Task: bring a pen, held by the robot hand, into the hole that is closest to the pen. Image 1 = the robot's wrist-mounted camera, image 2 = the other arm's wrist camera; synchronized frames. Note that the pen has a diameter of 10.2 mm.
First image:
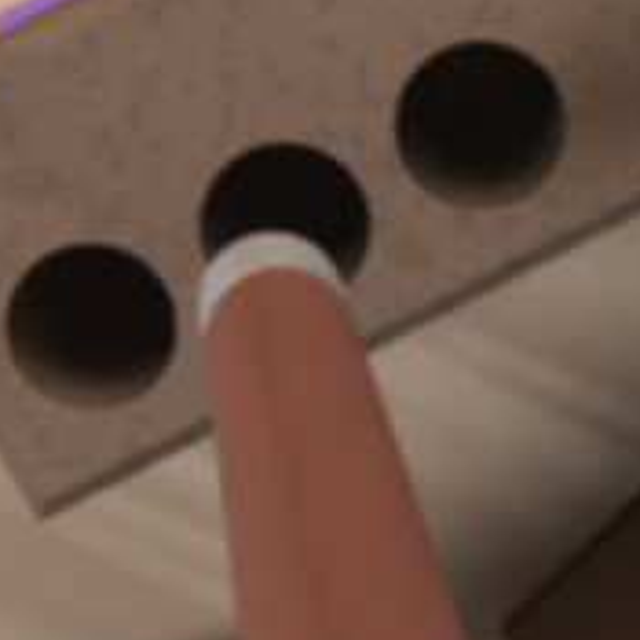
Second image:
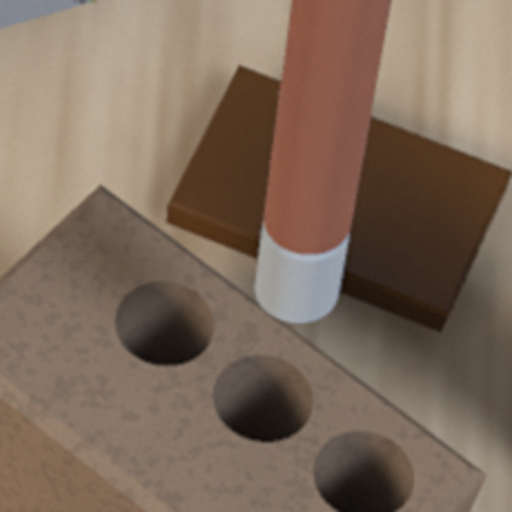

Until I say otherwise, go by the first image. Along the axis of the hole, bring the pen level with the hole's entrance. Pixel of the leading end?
x=290, y=243
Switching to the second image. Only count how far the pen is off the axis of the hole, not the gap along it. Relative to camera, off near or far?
Far
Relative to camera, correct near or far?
Near
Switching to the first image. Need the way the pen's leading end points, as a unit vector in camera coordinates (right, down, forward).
[-0.16, -0.16, 0.97]
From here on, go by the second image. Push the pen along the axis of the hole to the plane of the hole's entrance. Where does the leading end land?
x=271, y=393
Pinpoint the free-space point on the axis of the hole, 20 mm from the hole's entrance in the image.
x=284, y=310
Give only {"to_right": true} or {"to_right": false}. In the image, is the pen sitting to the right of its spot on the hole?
{"to_right": true}
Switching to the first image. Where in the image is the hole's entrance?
x=285, y=226
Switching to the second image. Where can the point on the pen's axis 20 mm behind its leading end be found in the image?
x=314, y=175
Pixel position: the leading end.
x=295, y=295
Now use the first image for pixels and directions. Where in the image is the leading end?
x=270, y=301
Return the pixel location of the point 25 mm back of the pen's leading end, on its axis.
x=290, y=385
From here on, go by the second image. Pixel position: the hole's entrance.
x=263, y=398
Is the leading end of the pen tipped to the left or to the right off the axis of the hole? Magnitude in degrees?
3 deg right
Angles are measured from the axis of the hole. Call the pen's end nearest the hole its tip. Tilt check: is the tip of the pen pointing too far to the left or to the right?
right
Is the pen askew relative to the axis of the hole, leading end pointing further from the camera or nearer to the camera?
Nearer
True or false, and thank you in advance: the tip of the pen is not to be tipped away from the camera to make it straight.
False
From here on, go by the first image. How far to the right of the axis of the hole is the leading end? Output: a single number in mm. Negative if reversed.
0
